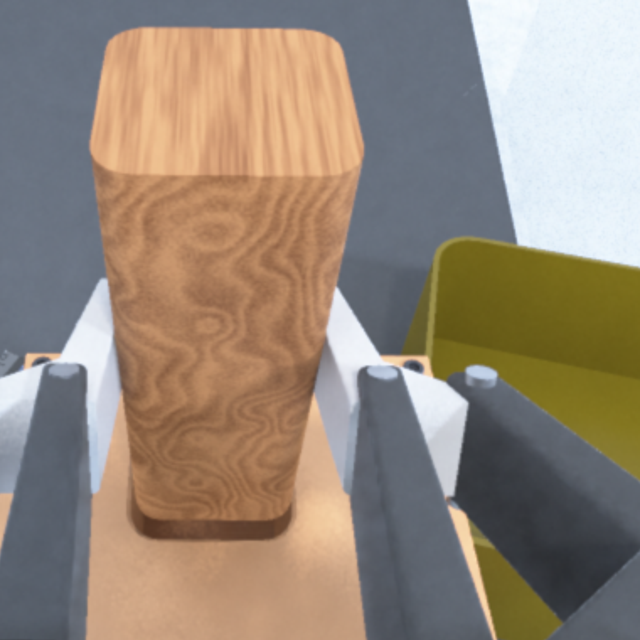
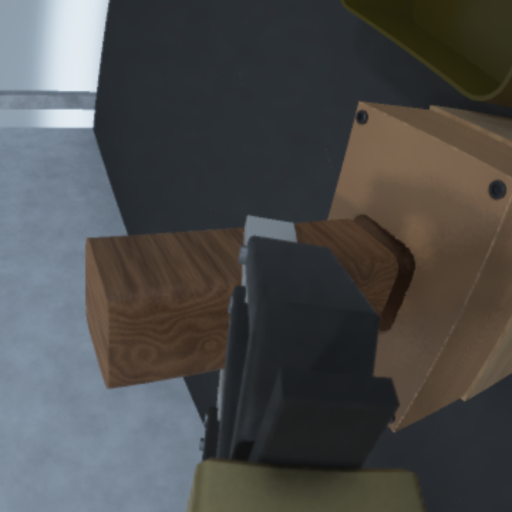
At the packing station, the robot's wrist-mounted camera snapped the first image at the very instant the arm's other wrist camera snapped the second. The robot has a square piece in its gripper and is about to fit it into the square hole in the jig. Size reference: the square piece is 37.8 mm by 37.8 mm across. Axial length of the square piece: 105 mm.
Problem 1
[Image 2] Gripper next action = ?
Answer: It's lined up and straight, so guide it straight in.
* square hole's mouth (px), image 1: (211,463)
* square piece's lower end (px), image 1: (213,449)
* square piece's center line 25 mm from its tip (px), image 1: (215,393)
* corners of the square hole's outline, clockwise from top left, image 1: (138,397), (283,398), (295,538), (127,538)
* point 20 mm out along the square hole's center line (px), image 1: (212,422)
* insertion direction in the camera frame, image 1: [-0.01, 0.66, 0.75]
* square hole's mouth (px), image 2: (369,273)
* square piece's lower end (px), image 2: (357,275)
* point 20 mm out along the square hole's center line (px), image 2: (333,280)
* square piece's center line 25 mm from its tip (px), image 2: (308,284)
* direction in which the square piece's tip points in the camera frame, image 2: [0.89, -0.03, 0.46]
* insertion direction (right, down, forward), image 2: [0.89, -0.03, 0.46]
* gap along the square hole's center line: 7.1 mm
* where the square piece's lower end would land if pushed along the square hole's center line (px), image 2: (370,272)
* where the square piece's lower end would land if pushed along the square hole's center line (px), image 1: (212,463)
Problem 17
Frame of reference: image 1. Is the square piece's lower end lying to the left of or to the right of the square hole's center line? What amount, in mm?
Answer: right, 0.4 mm
